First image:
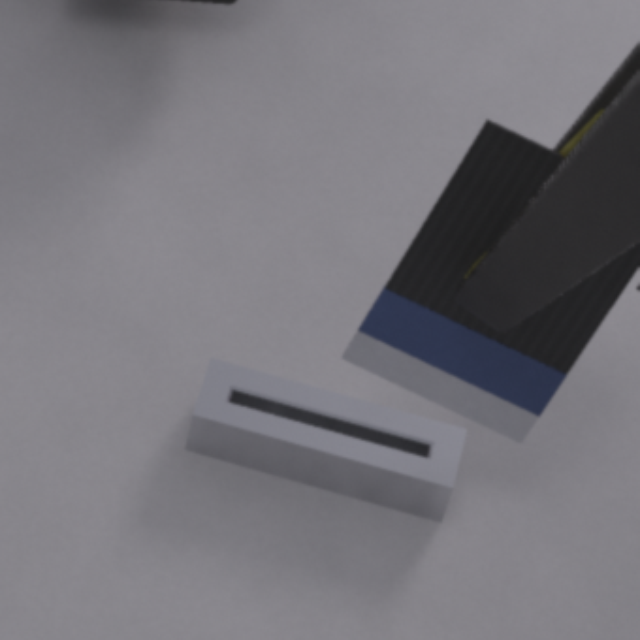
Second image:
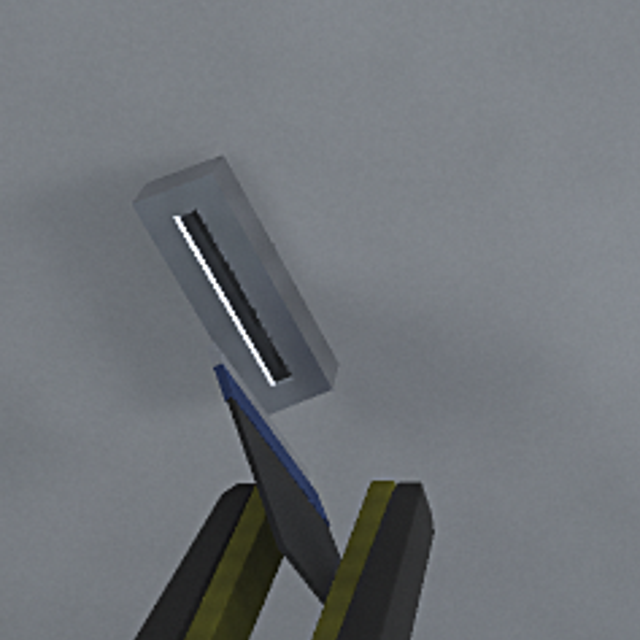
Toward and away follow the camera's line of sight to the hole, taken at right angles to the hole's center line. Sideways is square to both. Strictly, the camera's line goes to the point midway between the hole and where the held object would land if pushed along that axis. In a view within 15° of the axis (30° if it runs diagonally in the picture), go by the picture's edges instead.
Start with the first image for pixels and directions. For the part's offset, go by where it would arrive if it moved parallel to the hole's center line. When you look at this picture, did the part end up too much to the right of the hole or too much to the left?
right
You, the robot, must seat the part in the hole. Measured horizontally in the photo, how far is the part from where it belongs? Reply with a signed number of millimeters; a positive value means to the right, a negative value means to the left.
+9.6 mm
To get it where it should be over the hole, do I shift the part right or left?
left
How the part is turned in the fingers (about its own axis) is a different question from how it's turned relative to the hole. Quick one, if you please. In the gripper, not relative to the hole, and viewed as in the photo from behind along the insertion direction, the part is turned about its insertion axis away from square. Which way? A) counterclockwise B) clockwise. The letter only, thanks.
A
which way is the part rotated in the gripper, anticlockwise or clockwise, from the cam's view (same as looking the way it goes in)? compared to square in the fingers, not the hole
anticlockwise
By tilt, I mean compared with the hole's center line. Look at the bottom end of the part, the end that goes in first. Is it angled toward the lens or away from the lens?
toward
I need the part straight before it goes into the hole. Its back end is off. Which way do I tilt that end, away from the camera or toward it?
Toward the camera.
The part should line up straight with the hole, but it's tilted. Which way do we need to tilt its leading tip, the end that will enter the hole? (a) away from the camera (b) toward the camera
a
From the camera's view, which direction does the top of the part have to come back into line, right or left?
Left
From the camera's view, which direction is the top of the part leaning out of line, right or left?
Right
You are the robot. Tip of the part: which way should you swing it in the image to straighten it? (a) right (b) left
a
